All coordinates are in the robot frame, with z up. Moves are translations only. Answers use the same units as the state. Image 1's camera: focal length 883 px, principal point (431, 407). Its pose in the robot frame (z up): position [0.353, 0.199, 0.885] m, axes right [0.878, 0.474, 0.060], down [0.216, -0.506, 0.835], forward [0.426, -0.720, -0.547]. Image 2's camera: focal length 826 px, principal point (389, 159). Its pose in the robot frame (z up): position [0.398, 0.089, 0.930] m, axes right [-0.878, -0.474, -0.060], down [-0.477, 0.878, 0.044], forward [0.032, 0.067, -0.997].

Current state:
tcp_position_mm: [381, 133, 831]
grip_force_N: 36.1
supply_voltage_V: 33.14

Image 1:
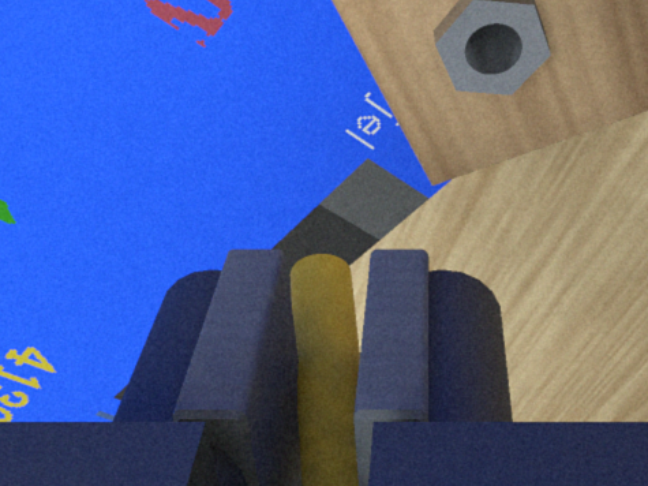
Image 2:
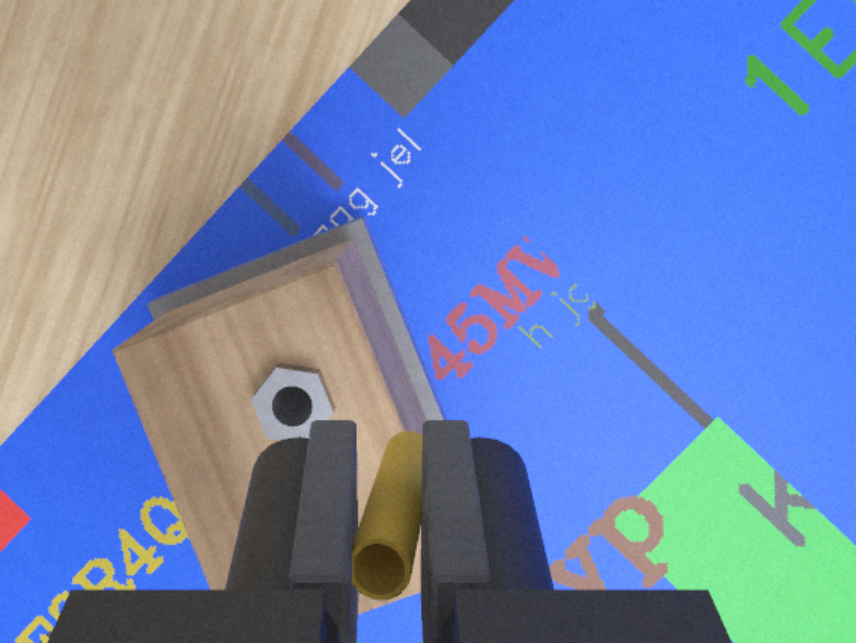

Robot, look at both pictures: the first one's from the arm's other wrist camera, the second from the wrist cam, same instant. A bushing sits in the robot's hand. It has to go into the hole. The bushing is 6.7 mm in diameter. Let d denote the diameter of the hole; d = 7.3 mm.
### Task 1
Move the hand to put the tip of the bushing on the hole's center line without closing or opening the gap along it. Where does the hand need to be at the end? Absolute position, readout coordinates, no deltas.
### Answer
[398, 148, 831]

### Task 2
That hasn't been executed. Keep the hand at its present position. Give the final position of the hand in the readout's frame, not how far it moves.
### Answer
[381, 133, 831]
